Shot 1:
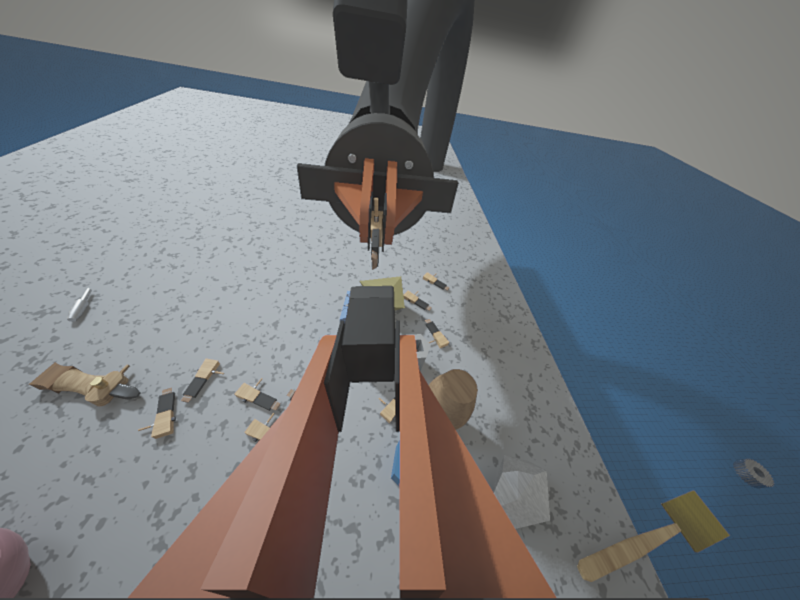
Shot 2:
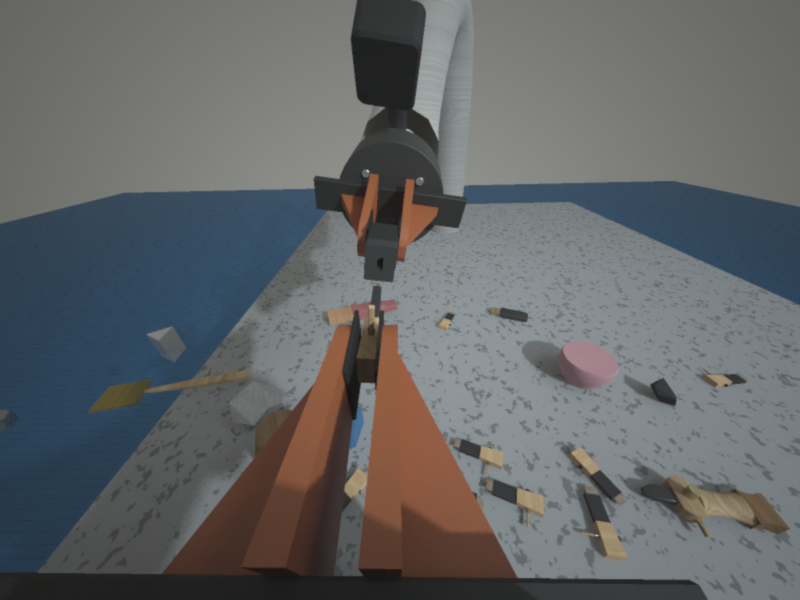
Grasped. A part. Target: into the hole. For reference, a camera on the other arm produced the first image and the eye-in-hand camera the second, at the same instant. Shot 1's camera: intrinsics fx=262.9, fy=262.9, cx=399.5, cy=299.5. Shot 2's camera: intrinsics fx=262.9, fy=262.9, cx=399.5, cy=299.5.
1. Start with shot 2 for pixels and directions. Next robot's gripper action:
Turn the part 2° clockwise, as seen from its tail end. Shift the part 2.8 mm to the far side. Then slide it straight in.
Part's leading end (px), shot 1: [374, 263]
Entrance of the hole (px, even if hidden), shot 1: [374, 306]
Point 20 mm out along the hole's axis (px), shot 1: [375, 272]
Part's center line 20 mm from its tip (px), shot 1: [376, 239]
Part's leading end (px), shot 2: [377, 289]
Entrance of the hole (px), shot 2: [379, 264]
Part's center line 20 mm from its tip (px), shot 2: [373, 325]
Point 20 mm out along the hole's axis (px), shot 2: [376, 290]
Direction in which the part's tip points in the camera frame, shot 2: [0.01, -0.63, 0.77]
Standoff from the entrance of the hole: 22.4 mm
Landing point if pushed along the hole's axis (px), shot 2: [381, 259]
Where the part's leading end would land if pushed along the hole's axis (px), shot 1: [371, 301]
